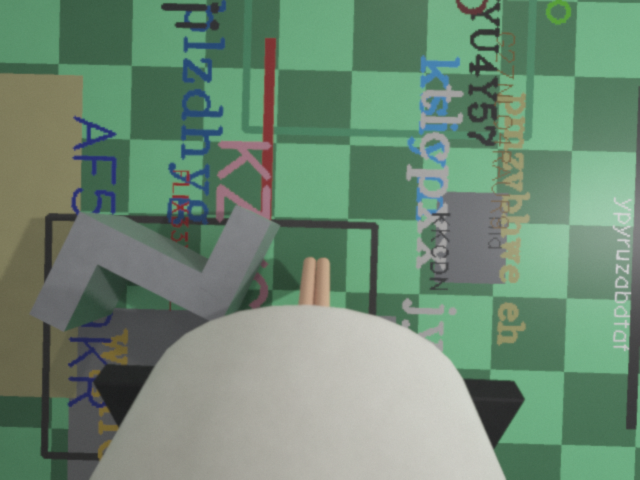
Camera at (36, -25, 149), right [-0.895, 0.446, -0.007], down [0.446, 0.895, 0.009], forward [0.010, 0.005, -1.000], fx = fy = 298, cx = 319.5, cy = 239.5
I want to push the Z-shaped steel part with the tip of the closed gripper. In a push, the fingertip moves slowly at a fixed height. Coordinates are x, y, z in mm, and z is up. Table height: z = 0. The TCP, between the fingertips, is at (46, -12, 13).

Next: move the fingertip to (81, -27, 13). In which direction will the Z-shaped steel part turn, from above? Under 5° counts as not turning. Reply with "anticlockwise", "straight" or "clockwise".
straight
